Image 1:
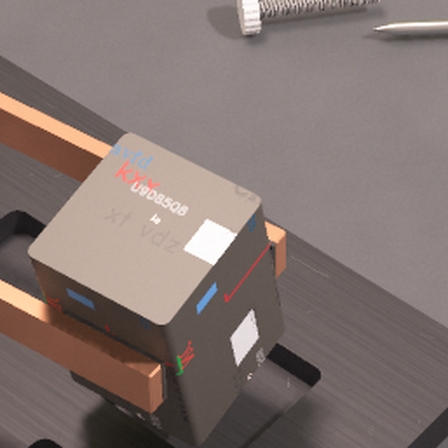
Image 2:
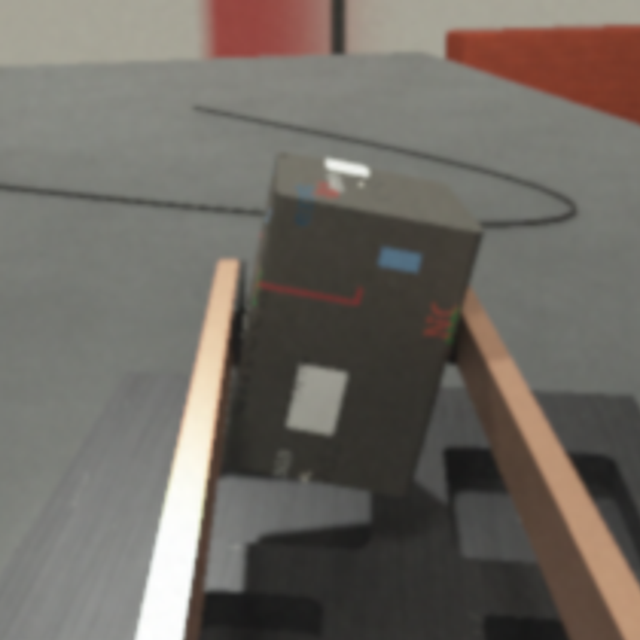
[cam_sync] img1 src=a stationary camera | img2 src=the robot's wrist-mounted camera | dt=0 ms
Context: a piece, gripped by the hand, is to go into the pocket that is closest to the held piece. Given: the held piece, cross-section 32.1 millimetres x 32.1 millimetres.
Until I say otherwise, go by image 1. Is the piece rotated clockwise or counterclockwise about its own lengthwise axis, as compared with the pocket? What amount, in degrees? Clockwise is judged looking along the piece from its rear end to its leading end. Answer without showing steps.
Counterclockwise, 6 degrees
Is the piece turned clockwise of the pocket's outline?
No.
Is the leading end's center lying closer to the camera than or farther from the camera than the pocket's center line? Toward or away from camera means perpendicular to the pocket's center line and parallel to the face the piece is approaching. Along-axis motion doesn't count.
Closer
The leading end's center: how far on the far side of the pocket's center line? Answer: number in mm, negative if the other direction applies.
-3
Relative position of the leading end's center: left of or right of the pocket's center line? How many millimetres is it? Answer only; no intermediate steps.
Left, 6 mm
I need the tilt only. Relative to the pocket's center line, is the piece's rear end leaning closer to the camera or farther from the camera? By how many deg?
Closer, 10 degrees
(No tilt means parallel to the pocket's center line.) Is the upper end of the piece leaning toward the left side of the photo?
Yes
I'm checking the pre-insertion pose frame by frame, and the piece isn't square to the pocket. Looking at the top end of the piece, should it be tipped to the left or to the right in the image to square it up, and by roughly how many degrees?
To the right, about 6°
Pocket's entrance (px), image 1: (211, 382)
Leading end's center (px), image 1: (179, 351)
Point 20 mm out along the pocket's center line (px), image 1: (208, 318)
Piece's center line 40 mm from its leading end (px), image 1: (150, 245)
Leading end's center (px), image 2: (313, 432)
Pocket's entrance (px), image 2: (281, 484)
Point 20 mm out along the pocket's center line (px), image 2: (280, 392)
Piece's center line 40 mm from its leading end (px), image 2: (361, 226)
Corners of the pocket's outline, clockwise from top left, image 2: (211, 432), (372, 441), (369, 550), (173, 536)
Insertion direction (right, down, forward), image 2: [0.01, 0.94, 0.33]
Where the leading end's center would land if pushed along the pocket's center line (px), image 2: (313, 494)
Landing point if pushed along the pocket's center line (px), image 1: (181, 394)
